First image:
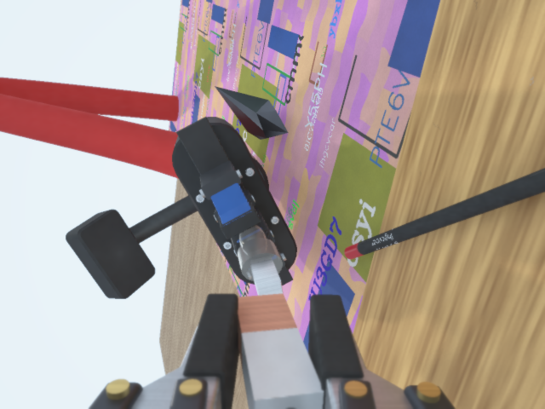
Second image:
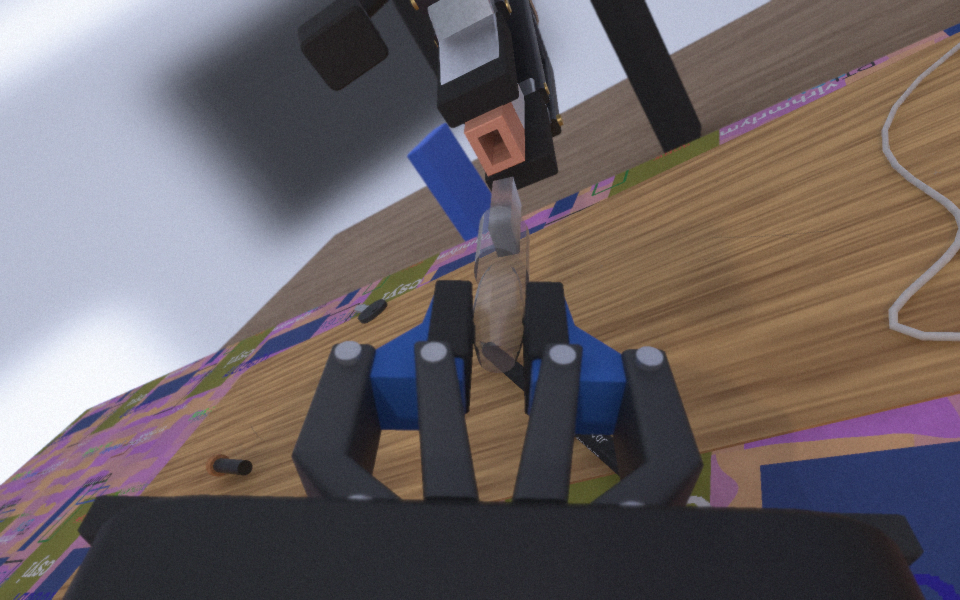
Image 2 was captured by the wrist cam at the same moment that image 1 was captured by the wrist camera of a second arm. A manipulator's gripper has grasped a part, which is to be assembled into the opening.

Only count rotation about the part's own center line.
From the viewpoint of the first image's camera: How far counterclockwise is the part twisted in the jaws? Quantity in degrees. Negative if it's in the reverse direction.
-16

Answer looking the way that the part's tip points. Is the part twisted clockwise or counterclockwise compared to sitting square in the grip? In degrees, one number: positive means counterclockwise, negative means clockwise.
+16

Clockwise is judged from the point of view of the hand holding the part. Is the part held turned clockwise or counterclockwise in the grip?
Counterclockwise

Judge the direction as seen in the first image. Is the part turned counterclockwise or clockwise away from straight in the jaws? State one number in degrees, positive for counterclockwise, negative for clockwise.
-16

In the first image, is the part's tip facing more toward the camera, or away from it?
Toward

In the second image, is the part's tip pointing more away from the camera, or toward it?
Away
